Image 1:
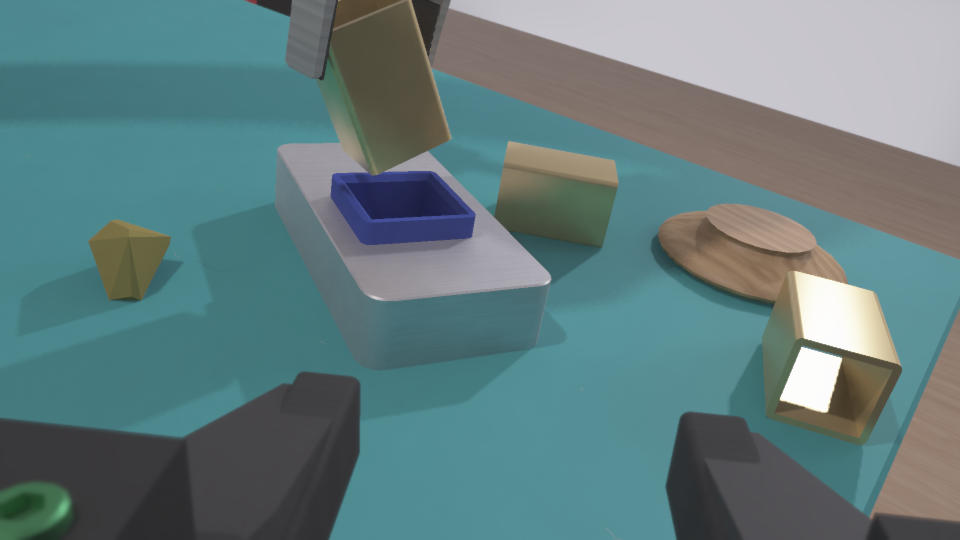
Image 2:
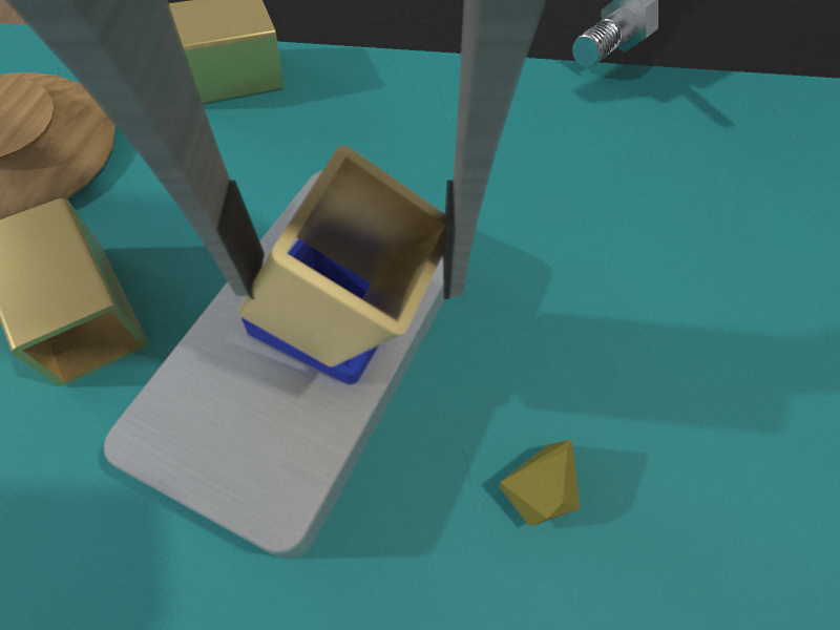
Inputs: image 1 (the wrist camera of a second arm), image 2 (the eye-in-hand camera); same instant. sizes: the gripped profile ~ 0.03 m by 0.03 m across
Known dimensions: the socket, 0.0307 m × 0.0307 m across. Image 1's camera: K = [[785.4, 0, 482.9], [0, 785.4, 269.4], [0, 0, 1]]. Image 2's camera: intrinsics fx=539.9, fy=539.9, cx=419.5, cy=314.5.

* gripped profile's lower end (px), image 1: (395, 143)
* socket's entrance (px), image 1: (402, 194)
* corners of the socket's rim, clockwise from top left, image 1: (345, 177), (427, 175), (461, 211), (373, 216)
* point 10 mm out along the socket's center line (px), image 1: (405, 167)
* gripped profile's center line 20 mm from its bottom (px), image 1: (377, 89)
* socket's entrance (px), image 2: (328, 297)
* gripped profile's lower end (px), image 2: (312, 296)
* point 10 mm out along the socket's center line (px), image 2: (327, 280)
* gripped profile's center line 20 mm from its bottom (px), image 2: (333, 276)
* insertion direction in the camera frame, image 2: [-0.09, 0.47, 0.88]
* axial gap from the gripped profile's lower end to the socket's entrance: 14.9 mm
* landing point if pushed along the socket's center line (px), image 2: (316, 320)
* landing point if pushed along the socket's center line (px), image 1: (391, 184)

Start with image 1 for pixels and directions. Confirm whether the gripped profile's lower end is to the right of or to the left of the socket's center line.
left

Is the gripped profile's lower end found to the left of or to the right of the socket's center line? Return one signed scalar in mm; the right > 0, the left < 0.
-4.2

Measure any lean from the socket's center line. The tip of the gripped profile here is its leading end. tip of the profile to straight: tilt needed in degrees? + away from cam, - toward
-7°

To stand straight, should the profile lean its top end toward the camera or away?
away

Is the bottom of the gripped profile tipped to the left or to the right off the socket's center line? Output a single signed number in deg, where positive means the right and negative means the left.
23

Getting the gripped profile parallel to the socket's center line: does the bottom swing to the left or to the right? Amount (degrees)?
left, 23°

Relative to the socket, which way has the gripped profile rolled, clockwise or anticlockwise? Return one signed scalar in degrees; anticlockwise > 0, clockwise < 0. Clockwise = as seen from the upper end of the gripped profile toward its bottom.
4

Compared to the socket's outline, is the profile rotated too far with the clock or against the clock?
against

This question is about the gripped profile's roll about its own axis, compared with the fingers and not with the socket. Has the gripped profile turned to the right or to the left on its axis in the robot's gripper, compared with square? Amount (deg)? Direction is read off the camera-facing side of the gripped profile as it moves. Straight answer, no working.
left, 26°

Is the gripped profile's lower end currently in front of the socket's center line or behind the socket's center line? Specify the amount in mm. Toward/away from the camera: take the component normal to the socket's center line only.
behind, 7.7 mm

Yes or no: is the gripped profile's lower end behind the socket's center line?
yes

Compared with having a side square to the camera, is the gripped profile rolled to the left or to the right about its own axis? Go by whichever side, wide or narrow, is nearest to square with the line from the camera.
right
